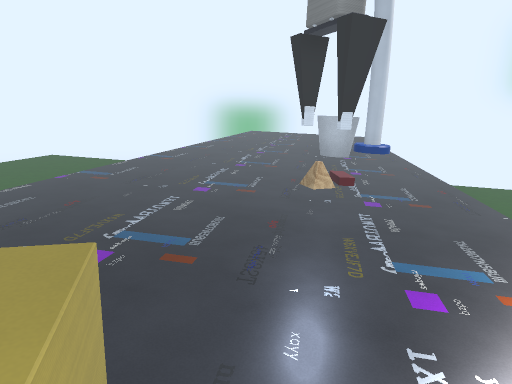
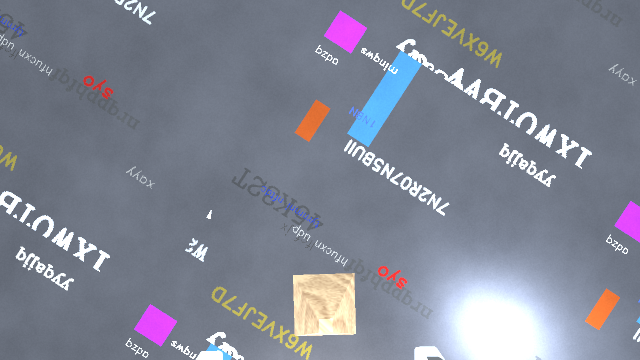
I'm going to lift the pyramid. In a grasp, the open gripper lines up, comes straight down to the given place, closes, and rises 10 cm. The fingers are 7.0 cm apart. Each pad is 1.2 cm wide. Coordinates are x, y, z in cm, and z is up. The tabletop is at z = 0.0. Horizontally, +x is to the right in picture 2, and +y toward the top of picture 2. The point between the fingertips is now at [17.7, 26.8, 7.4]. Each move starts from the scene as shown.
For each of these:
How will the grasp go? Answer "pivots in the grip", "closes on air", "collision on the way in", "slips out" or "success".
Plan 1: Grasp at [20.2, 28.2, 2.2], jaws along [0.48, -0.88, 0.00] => closes on air
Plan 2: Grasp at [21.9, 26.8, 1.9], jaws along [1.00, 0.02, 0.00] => collision on the way in
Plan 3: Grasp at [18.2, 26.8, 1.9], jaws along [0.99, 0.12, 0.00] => success
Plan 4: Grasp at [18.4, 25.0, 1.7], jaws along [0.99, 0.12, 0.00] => closes on air
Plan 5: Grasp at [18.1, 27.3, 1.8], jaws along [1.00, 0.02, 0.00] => success
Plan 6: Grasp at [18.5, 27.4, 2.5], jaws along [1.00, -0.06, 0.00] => success
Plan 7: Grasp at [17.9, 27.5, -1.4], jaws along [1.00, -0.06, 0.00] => collision on the way in
